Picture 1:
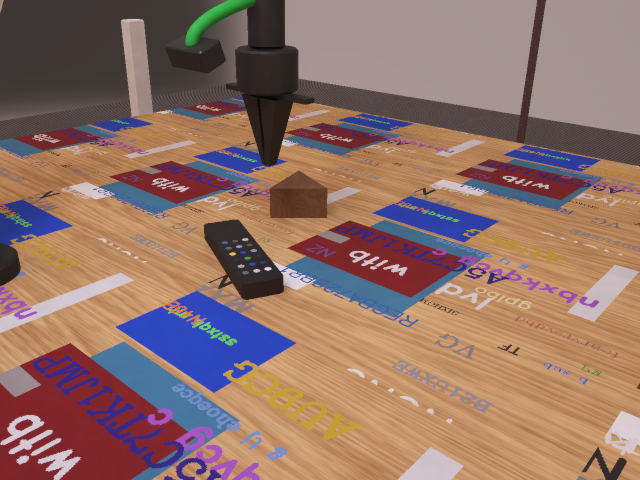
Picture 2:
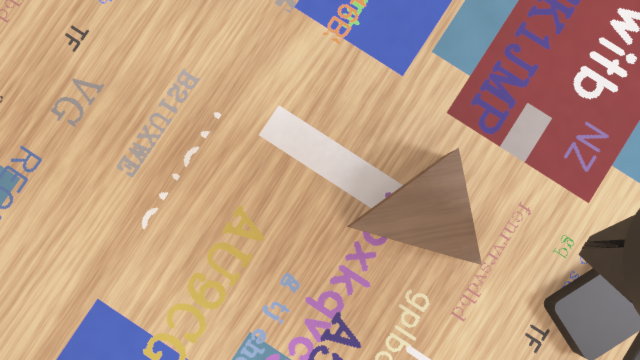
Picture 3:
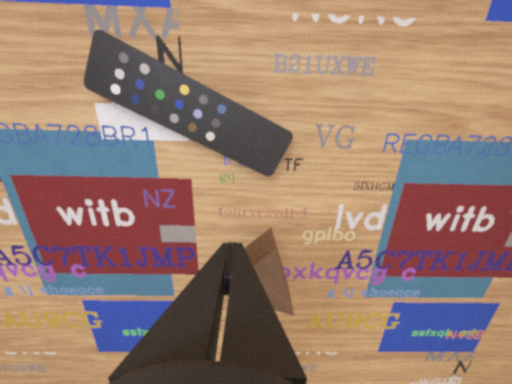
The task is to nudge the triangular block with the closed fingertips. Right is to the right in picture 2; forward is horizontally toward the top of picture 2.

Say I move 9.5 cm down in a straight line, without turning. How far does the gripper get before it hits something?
About 8.9 cm
